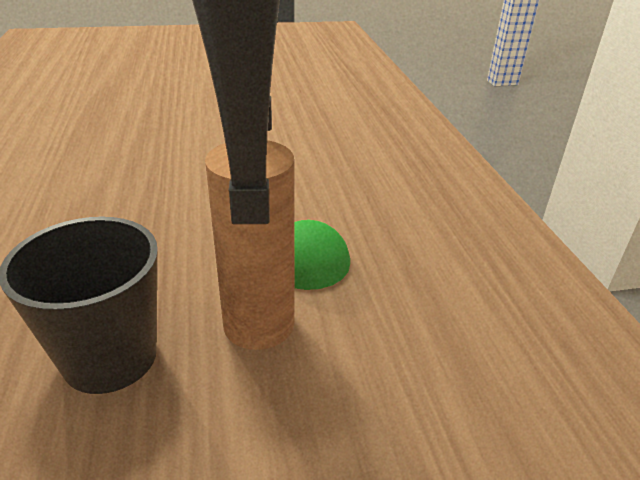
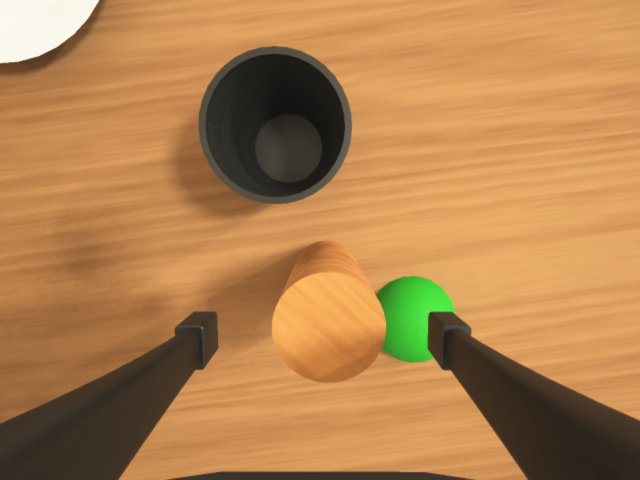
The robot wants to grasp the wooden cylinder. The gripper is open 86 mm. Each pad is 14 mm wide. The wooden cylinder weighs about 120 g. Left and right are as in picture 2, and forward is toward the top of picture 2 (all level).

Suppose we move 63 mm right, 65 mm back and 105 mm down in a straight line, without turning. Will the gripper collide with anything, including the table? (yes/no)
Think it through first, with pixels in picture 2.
Path of the gripper's tip: (322, 331) to (410, 366)
Height above the table: 115 mm to 11 mm
Nothing is in the way.
Answer: no
